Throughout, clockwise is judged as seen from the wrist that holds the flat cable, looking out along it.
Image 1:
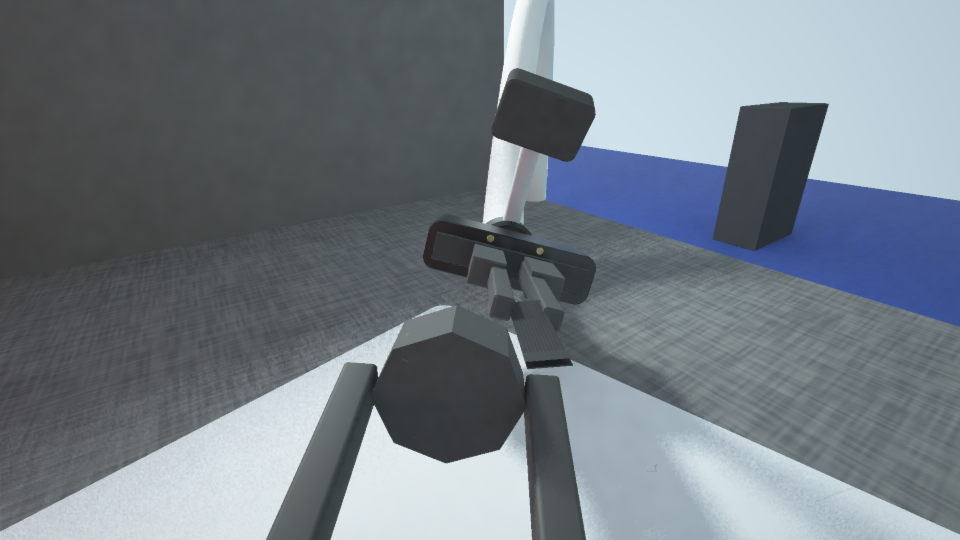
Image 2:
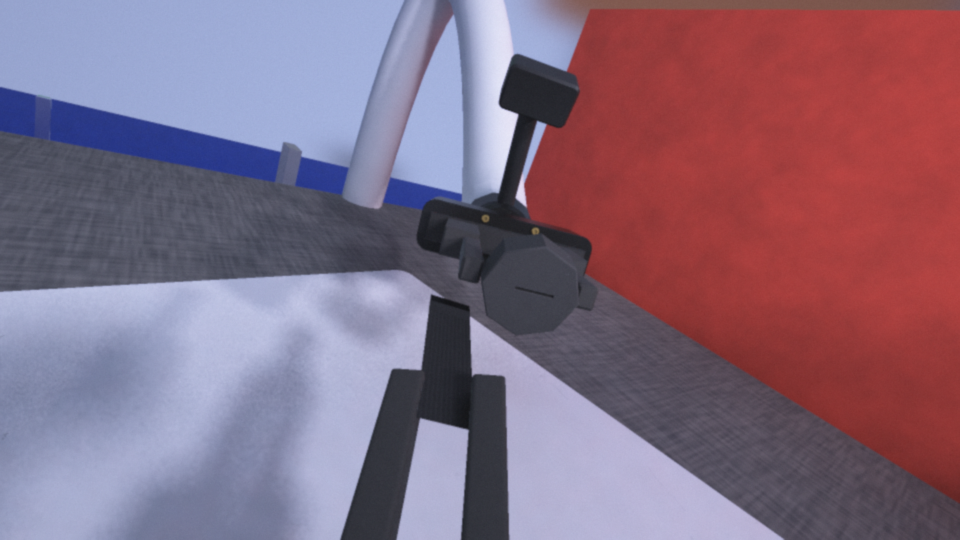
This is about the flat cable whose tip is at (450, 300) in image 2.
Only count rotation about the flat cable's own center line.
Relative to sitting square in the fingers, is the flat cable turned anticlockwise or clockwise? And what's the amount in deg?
clockwise, 17.6°
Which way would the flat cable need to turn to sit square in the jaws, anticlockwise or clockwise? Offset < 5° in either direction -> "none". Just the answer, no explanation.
anticlockwise
